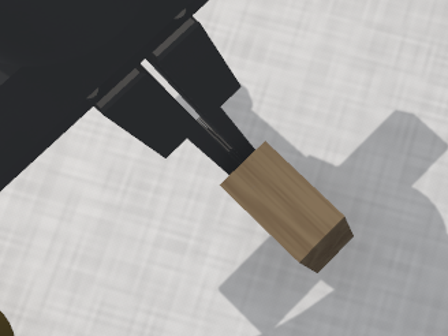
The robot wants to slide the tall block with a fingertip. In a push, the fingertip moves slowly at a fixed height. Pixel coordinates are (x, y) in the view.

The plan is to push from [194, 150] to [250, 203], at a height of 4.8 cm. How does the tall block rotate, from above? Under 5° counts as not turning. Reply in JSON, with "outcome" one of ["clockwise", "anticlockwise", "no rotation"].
{"outcome": "anticlockwise"}
